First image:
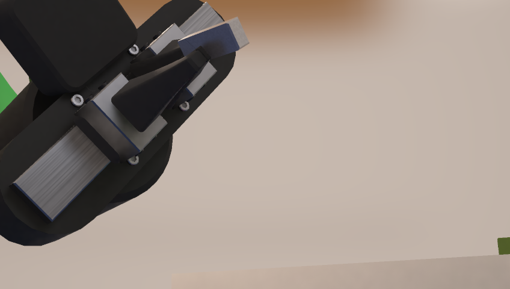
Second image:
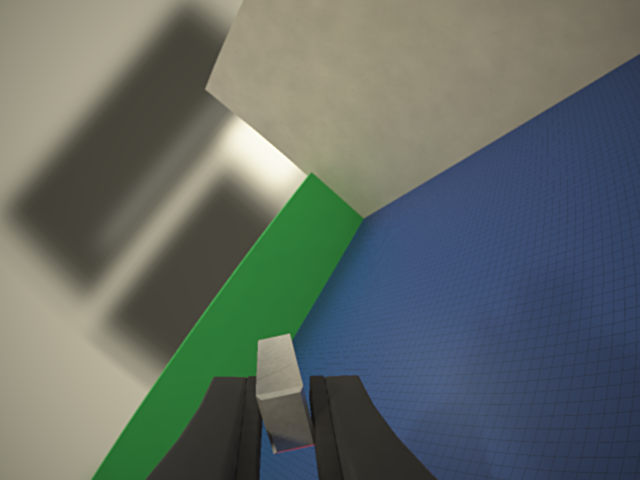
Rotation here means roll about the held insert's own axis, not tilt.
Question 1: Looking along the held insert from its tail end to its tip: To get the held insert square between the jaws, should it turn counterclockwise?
No
